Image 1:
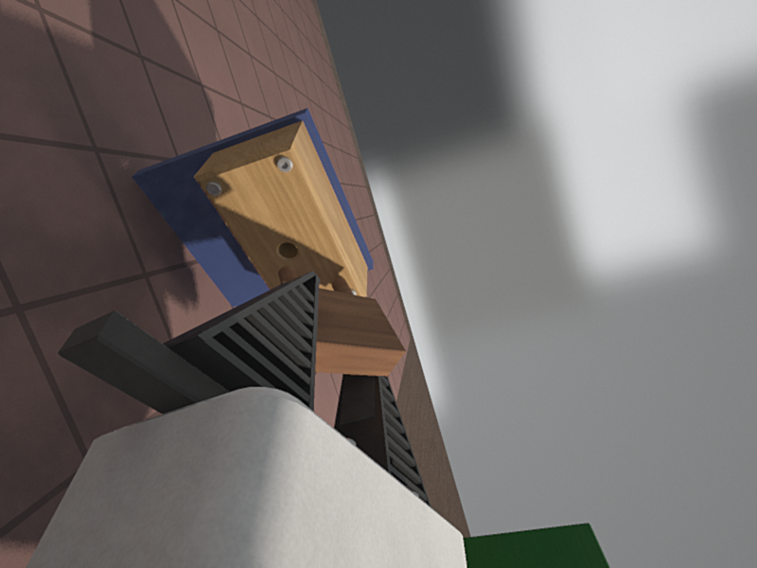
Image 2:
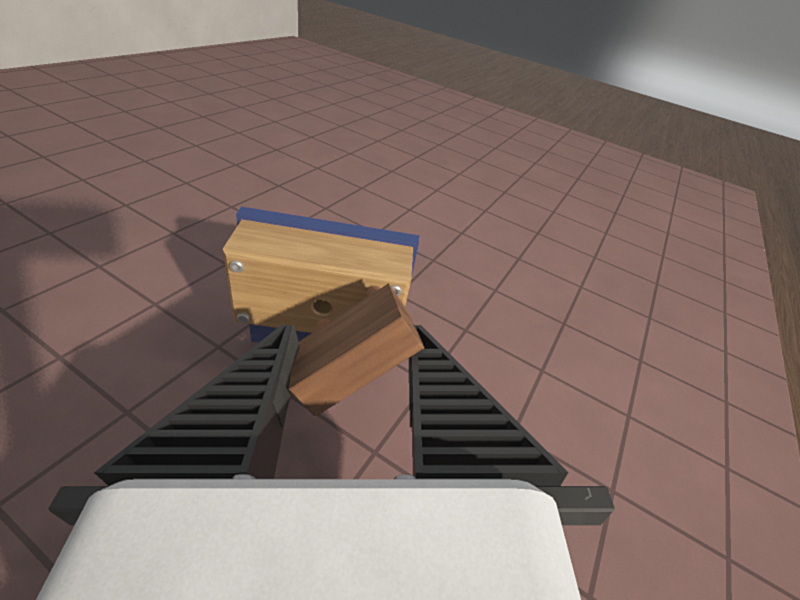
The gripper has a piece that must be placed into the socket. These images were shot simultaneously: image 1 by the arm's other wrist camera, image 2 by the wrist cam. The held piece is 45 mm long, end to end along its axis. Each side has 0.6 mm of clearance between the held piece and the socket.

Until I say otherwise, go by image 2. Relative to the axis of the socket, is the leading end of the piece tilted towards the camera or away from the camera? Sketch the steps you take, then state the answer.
Leading end at [349, 309]
30 mm back along its center line: [354, 345]
If it were straight, that would be at [337, 368]
The difference has a component of 20.6 px towards the camera
At about 1.93 px/mm, that's 20.6 / 1.93 = 10.7 mm
Its tail end leans asin(10.7 / 30) = 21° that way, so its leading end points away from the camera
Final answer: away
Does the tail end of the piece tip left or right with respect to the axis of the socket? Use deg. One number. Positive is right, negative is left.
7
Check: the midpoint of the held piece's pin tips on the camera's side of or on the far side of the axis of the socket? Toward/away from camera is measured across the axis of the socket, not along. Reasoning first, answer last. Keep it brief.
Image 2: leading end at [349, 309], socket at [350, 312]
Image 1: leading end at [313, 277], socket at [300, 274]
Let g be the gap along the axis, d the offset away from image 2's camera, and s the offset to the right in image 2
s ≈ -0.7 mm
In image 2 it looks -1.1 mm out along the axis: 0.69 g + 0.72 d = -1.1
In image 1 it looks 5.2 mm across the axis (right is positive): -0.85 d + 0.53 s = 5.2
Solving: g = 5.2 mm, d = -6.6 mm
Final answer: camera's side
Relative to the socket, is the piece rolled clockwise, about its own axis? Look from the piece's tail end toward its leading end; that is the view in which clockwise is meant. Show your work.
Across its leading end, its midline runs from [318, 329] to [381, 288]
Matched to the socket, that would run from [310, 306] to [387, 311]
So it's rolled about 40° counterclockwise
Final answer: no
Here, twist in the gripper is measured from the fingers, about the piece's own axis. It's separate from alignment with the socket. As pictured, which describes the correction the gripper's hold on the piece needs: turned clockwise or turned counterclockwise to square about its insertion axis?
It needs to be turned clockwise.
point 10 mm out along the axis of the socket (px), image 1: [297, 289]
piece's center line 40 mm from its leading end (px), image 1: [345, 349]
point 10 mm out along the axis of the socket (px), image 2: [347, 329]
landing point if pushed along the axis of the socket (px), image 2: [351, 300]
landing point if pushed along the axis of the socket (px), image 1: [315, 269]
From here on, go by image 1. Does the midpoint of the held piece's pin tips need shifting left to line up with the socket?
yes
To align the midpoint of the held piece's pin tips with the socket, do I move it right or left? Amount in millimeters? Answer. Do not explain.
left, 5.3 mm
